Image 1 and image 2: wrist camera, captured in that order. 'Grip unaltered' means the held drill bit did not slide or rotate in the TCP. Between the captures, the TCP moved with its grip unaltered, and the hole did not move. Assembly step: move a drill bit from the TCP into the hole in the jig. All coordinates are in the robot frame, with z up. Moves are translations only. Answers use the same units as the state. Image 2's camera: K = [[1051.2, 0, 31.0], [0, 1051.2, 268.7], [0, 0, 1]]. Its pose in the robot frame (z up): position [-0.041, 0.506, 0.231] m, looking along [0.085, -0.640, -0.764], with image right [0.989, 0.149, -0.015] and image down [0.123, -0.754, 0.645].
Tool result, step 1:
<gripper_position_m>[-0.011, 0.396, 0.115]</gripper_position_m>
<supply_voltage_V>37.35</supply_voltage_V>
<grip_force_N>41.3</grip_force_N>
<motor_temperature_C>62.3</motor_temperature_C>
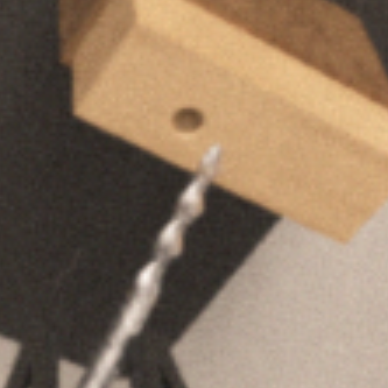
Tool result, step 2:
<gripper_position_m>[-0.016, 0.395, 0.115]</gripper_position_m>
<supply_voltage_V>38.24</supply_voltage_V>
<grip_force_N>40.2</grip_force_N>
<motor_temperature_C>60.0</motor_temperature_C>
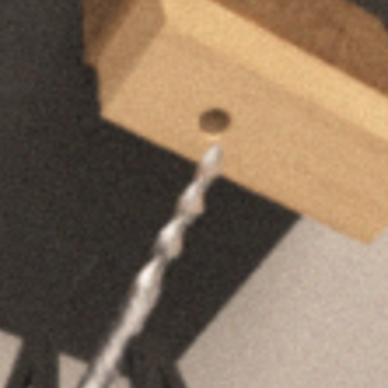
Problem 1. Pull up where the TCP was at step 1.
[-0.011, 0.396, 0.115]
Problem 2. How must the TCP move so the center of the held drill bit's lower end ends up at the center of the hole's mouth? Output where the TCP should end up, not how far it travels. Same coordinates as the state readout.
[-0.016, 0.397, 0.107]
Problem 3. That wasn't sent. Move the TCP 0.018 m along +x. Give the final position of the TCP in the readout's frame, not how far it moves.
[0.002, 0.395, 0.115]
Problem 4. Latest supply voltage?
38.24 V
